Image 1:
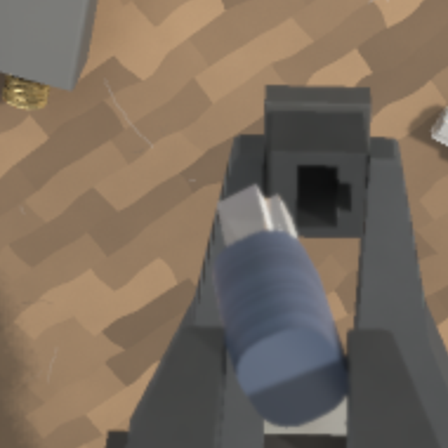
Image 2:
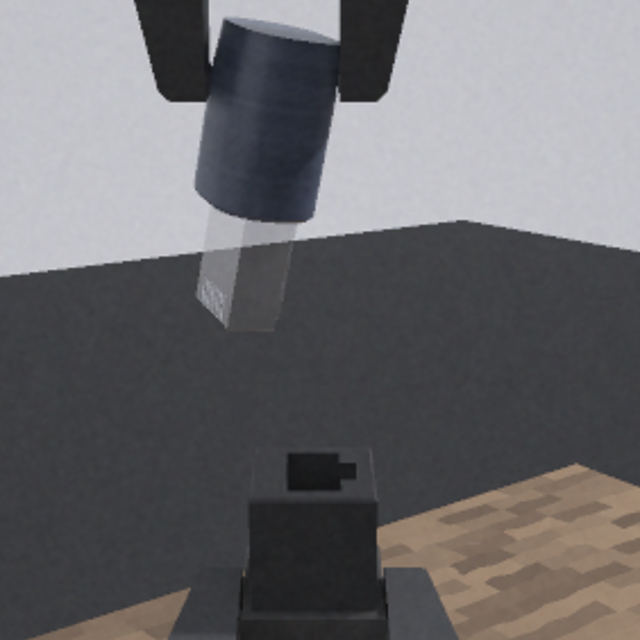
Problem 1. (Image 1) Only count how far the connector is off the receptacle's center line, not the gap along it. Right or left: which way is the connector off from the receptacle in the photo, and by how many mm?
Left, 10.5 mm
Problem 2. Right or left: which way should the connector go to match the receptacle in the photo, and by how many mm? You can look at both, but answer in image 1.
Right, 10.5 mm
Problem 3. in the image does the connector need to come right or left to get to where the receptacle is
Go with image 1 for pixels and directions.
right
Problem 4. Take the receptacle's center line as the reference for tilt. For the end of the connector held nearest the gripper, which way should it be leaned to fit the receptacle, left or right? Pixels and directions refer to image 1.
left
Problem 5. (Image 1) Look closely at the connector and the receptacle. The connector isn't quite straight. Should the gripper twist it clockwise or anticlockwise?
clockwise
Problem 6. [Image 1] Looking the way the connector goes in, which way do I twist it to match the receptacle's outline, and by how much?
Clockwise, 25°
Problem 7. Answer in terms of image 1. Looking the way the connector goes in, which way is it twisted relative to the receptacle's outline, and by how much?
Counterclockwise, 25°
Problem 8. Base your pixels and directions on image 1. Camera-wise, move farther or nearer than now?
Farther
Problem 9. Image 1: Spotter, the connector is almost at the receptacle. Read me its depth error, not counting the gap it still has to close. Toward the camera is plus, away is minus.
+6.7 mm
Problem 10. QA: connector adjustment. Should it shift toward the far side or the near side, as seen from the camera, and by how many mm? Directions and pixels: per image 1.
Far side, 6.7 mm
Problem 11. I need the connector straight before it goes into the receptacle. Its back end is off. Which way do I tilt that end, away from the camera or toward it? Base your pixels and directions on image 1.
Toward the camera.
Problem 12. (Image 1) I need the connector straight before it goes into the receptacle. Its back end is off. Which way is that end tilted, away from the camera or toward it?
Away from the camera.
